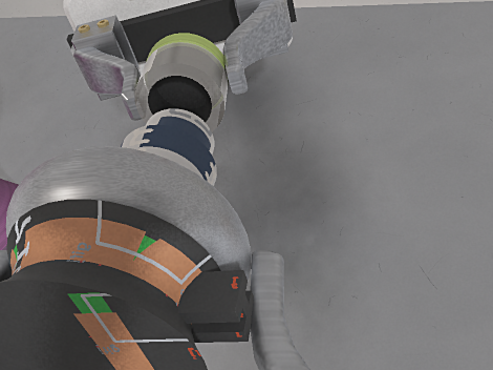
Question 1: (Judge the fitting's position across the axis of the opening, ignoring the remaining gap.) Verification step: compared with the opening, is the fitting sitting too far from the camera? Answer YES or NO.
NO
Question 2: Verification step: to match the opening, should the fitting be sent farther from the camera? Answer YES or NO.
YES
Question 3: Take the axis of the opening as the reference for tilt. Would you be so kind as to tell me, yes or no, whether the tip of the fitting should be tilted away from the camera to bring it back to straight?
Yes
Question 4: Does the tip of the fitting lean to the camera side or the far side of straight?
It leans to the camera side, by 2°.
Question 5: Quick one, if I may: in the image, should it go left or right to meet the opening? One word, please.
left
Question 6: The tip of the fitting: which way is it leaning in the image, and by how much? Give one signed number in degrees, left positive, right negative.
-6°
